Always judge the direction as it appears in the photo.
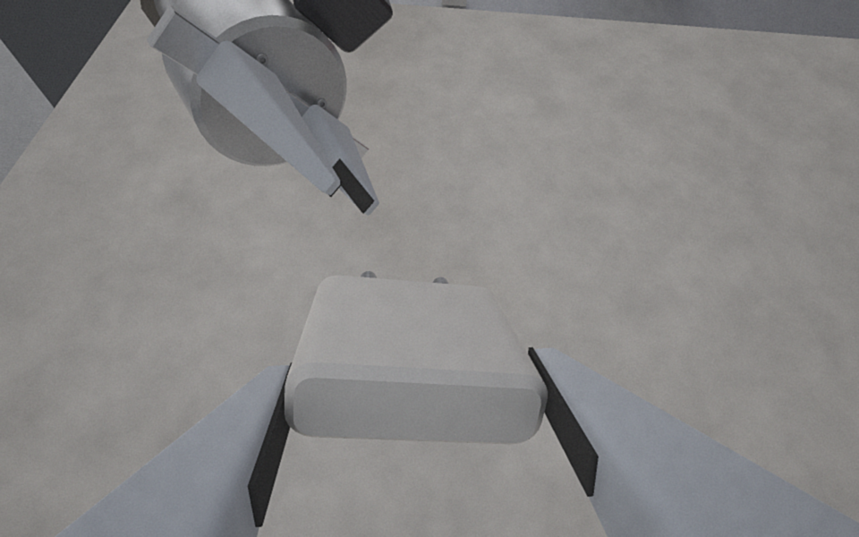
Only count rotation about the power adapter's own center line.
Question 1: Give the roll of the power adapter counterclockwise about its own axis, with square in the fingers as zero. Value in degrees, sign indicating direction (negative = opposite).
-8
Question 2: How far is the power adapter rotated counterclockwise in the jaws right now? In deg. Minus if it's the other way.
-8
